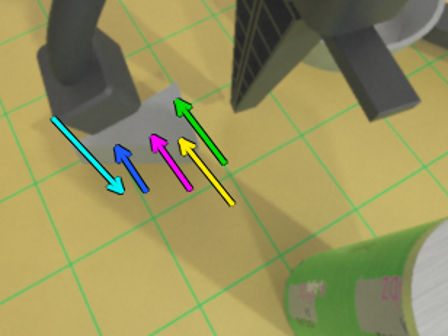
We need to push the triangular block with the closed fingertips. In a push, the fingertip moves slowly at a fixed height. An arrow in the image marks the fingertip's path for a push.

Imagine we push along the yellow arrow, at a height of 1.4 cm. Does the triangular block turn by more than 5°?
Yes.
